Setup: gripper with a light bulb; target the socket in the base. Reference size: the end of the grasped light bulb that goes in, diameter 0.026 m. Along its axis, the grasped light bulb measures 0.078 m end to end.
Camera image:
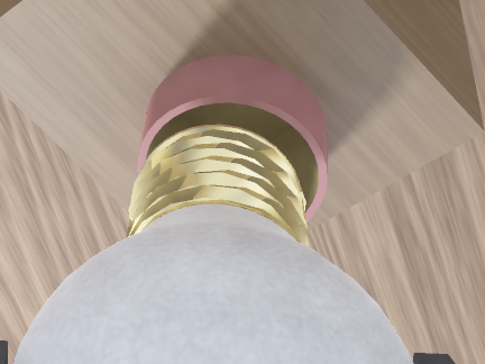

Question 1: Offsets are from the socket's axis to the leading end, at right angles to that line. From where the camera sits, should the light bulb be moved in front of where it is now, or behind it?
behind

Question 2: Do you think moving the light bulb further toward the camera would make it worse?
Yes

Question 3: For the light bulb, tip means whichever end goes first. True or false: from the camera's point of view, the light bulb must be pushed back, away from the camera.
True

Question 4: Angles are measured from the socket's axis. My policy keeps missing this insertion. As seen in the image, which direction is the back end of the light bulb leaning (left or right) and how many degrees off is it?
Right, 2 degrees

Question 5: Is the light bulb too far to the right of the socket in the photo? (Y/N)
N

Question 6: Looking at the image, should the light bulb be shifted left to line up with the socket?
No

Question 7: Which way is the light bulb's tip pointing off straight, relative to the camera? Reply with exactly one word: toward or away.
away

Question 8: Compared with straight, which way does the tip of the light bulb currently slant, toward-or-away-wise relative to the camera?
Away from the camera

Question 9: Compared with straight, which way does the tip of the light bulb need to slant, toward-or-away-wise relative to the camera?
Toward the camera
